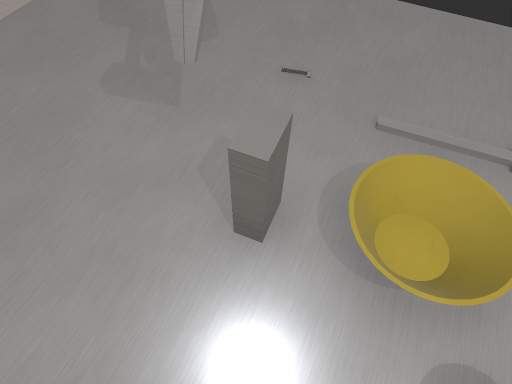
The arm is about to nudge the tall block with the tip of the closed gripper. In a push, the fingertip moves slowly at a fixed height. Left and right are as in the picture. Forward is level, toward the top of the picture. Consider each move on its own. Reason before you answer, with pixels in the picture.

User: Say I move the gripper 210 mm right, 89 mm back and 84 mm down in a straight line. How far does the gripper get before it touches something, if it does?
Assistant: Path of the gripper's tip: [185, 62] to [458, 231]
Height above the table: 100 mm to 16 mm
After 156 mm, a finger hits the bowl at [369, 173].
Answer: About 156 mm

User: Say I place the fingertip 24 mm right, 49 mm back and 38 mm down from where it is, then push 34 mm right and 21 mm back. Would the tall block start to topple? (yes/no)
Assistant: Center of mass: [259, 180]
Path: [218, 150] to [266, 174]
The push is 62 mm up, and the edge of the base is 13 mm past the center of mass.
Tipping takes table friction over about 0.2, and most tables have more.
Answer: yes
